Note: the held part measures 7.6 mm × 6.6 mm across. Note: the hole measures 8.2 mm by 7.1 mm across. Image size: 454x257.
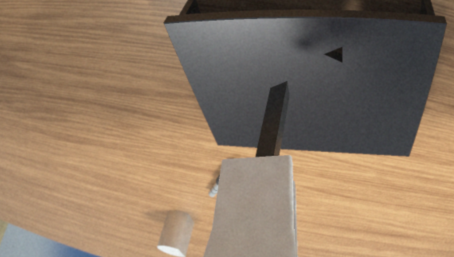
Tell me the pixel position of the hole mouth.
[336, 54]

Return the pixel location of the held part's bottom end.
[282, 88]

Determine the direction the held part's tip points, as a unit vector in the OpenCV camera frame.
[0.16, -0.82, 0.54]

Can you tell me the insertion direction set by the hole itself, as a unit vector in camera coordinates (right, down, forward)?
[0.16, -0.82, 0.55]

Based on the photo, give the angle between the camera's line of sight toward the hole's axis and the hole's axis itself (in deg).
42 degrees

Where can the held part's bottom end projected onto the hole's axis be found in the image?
[333, 88]

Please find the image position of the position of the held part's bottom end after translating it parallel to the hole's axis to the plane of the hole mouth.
[289, 54]

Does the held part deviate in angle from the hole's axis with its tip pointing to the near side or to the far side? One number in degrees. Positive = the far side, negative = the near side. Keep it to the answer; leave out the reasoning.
-1

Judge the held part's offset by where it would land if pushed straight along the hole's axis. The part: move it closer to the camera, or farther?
Closer

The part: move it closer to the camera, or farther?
Closer

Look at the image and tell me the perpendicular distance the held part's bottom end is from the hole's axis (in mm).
18.0 mm
